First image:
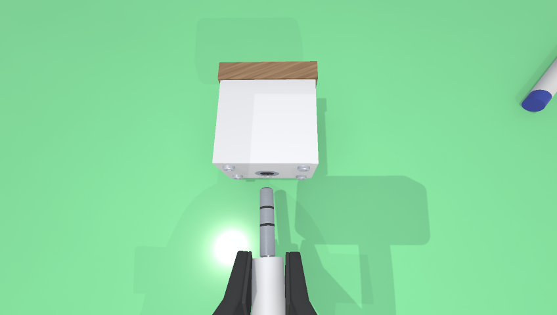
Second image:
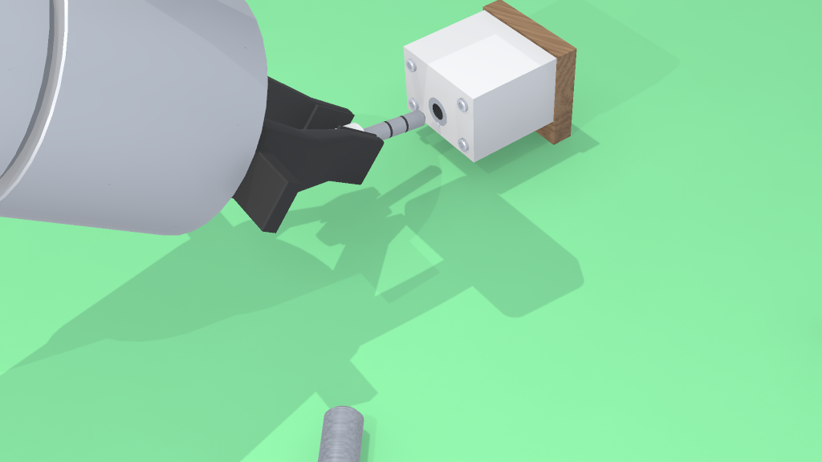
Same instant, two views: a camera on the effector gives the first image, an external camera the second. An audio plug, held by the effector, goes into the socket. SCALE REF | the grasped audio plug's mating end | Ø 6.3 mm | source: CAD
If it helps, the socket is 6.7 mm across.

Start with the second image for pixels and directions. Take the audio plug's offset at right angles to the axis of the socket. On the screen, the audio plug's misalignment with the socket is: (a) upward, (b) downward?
(a) upward
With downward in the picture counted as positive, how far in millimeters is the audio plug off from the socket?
-1 mm
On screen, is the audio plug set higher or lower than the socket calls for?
higher
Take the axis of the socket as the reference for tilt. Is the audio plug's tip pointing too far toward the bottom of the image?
Yes
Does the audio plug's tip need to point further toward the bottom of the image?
No
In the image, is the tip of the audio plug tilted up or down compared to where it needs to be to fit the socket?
down
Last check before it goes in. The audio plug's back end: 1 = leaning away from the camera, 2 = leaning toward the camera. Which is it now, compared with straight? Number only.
2
